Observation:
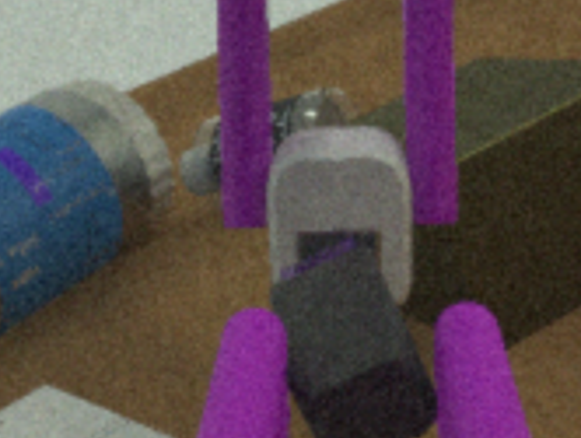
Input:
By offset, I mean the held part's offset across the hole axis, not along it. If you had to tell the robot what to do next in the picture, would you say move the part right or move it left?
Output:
I'd say move it right.
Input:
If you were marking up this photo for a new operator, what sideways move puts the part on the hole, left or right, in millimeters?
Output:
Right, 1.9 mm
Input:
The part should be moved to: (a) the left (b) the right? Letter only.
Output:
b
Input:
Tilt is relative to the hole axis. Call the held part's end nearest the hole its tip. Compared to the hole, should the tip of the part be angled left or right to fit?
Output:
Right.
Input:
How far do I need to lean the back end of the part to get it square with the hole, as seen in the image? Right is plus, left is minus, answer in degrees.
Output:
-7°
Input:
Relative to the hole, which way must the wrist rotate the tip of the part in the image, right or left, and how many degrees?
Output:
Right, 7 degrees
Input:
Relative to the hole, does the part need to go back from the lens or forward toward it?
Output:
Back from the lens, 1.8 mm.
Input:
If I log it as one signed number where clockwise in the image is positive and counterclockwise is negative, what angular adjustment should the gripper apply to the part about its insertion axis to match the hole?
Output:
22°
